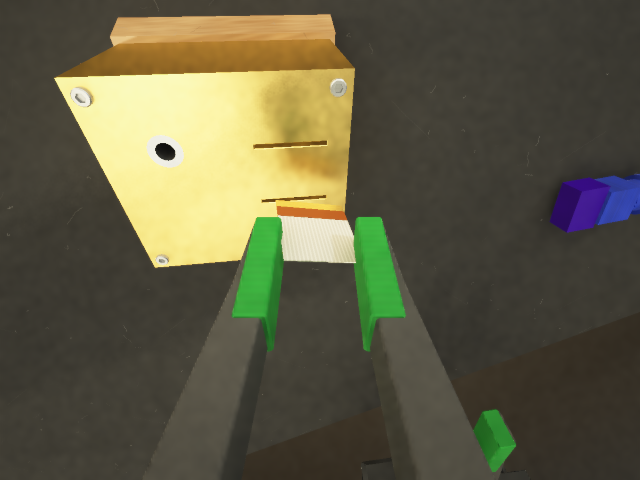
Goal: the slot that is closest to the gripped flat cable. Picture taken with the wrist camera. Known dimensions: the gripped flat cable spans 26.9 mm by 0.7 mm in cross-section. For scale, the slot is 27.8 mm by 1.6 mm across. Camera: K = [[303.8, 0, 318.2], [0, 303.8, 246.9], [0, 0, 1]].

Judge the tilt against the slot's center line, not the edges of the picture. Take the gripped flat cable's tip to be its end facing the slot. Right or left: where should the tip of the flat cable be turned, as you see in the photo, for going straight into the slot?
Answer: right
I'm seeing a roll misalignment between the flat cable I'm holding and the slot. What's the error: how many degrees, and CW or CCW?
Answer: 13° CW
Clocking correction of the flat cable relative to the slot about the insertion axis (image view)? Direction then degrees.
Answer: CCW 13 deg
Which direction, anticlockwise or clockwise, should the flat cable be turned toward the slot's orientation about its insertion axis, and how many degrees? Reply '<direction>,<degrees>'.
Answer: anticlockwise,13
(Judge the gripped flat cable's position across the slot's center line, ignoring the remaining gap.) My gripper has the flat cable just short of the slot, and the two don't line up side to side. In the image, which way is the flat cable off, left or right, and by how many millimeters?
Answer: Right, 5.9 mm
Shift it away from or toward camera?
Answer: Away
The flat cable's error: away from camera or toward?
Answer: Toward the camera.
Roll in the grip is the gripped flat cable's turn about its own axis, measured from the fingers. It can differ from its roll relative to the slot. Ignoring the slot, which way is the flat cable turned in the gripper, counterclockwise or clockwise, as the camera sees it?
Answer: It's turned clockwise in the gripper.
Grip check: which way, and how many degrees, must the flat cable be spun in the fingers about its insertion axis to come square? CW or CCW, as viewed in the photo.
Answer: CCW 13°
